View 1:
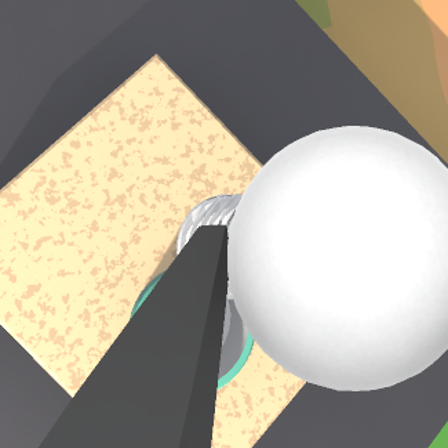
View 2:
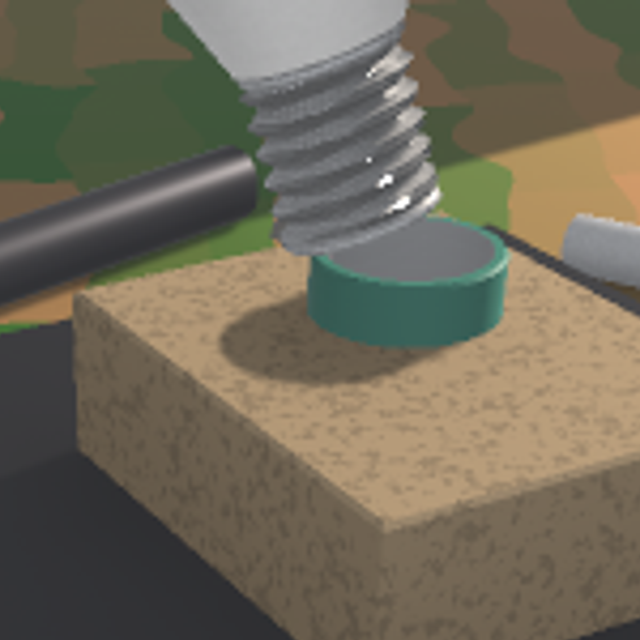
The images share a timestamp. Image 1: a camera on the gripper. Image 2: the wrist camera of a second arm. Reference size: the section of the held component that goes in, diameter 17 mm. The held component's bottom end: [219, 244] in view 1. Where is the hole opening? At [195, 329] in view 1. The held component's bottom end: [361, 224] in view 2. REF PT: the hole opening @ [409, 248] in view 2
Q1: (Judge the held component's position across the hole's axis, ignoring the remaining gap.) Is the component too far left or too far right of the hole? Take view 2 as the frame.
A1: left

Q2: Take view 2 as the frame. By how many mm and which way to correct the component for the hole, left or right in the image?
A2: 5.1 mm right

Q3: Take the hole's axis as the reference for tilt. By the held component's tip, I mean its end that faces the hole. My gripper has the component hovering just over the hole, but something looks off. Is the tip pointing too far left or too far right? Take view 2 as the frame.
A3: Too far right.

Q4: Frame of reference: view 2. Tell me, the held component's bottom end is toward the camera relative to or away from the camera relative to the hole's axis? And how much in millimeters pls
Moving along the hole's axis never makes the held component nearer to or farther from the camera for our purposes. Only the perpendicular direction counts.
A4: 13.5 mm toward

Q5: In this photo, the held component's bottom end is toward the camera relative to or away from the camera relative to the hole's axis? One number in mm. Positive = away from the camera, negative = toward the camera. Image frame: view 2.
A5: -13.5

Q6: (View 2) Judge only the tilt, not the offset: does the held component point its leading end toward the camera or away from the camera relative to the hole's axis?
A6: Toward

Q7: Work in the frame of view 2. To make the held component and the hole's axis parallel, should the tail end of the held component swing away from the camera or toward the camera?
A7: Toward
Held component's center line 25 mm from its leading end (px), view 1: [302, 249]
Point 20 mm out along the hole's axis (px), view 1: [214, 344]
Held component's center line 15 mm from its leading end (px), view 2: [323, 67]
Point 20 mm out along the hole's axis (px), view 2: [426, 46]
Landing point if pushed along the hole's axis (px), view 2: [357, 295]
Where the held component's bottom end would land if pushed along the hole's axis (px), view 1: [212, 244]
